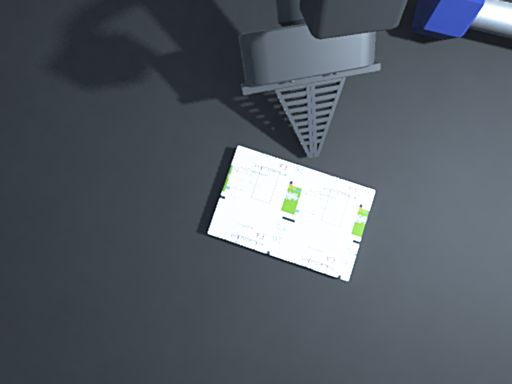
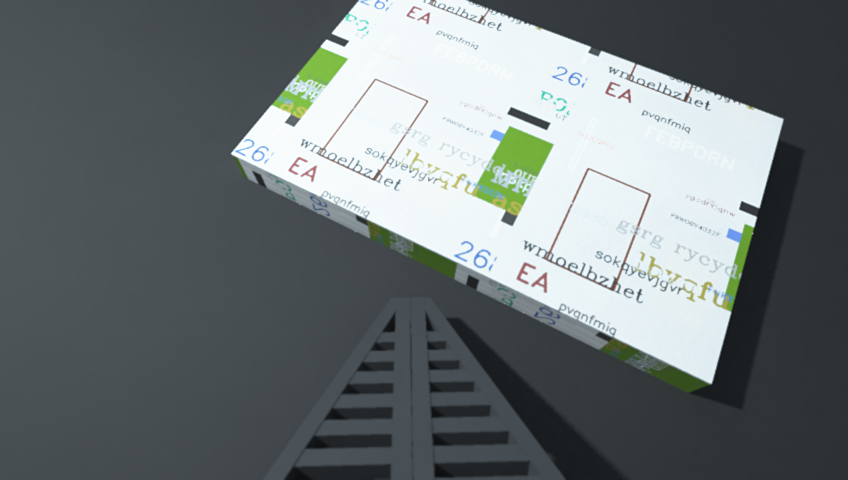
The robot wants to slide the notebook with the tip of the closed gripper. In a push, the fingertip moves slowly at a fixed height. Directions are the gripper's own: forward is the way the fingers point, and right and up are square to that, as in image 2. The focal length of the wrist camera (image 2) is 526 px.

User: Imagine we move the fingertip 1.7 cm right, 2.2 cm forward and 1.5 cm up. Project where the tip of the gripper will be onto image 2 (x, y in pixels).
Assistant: (471, 211)

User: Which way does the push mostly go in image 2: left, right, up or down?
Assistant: up

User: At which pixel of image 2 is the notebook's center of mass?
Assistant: (512, 147)

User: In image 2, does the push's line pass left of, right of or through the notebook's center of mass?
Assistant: Through it

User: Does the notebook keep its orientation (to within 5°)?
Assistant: Yes.
